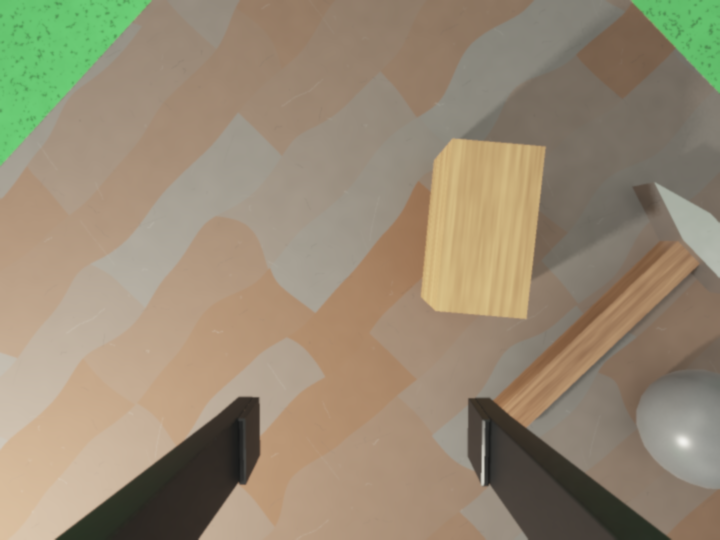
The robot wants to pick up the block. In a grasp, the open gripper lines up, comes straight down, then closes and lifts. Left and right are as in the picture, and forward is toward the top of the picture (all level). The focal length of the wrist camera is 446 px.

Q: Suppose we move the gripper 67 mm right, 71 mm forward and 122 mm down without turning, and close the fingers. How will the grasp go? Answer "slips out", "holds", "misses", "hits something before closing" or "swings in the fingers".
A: holds

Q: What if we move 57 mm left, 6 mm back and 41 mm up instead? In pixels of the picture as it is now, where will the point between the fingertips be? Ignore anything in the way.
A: (128, 520)

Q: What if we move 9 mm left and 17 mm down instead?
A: (338, 407)

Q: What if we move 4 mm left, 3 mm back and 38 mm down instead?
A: (353, 395)

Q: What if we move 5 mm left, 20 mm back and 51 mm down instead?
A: (352, 424)

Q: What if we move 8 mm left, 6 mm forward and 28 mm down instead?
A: (342, 383)

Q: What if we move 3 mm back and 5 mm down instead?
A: (363, 430)

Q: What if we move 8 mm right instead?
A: (387, 426)

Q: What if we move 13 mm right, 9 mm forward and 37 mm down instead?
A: (396, 367)
